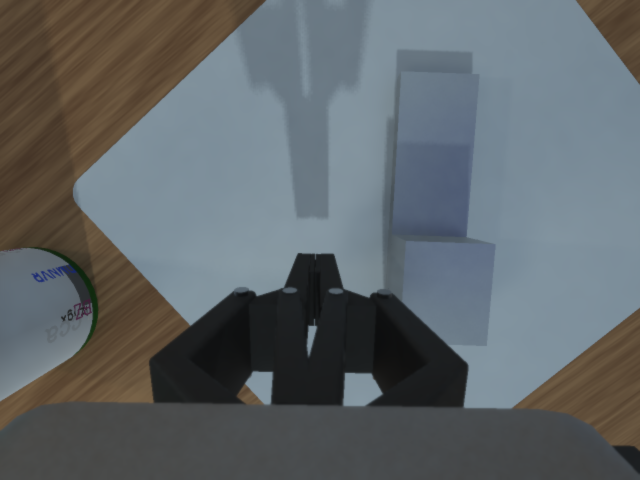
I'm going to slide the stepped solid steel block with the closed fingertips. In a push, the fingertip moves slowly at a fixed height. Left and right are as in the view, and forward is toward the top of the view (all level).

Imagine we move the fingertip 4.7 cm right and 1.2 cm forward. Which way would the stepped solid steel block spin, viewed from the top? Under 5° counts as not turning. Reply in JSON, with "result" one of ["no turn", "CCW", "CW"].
{"result": "no turn"}

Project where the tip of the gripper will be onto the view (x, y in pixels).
(417, 251)

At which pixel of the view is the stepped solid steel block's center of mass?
(432, 246)

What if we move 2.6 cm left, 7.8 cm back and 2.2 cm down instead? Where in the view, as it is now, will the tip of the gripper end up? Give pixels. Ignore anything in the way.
(269, 409)

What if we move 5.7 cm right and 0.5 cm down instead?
(435, 275)

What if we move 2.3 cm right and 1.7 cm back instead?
(364, 313)
